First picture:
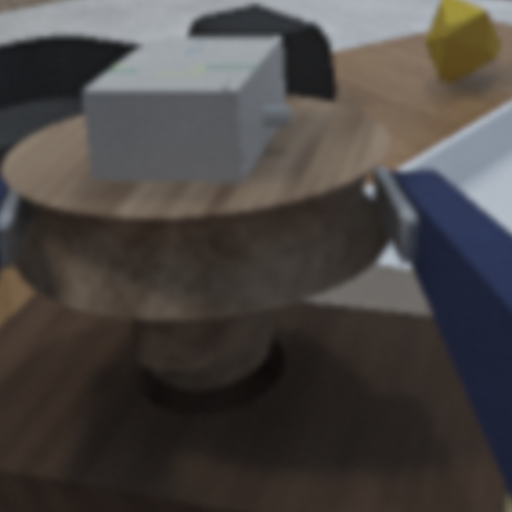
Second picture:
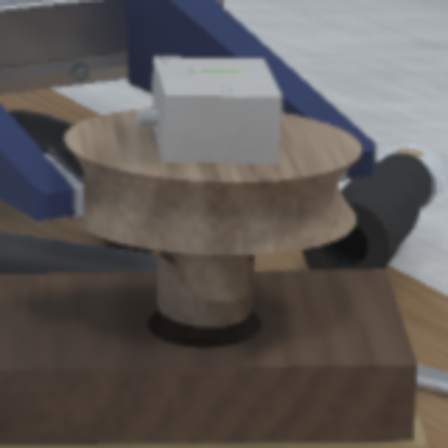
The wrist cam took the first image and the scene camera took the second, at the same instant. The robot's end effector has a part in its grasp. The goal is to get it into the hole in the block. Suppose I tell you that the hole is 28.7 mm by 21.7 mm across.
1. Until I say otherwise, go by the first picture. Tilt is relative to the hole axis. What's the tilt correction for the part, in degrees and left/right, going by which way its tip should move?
2° left

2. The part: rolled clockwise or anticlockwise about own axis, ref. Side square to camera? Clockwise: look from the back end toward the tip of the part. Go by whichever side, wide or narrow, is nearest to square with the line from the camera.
Clockwise

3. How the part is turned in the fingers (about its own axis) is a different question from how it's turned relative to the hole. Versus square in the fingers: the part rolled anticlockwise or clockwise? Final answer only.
Clockwise
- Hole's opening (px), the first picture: (212, 365)
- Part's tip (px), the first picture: (210, 349)
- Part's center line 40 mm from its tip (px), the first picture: (190, 90)
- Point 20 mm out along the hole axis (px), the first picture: (209, 242)
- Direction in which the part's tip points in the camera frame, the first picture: [0.08, 0.96, 0.28]
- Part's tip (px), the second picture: (203, 306)
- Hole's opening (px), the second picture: (204, 323)
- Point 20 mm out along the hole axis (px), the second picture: (204, 221)
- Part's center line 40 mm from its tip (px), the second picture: (214, 98)
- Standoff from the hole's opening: 3 mm
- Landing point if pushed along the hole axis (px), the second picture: (203, 322)
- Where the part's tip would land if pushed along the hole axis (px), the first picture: (211, 367)
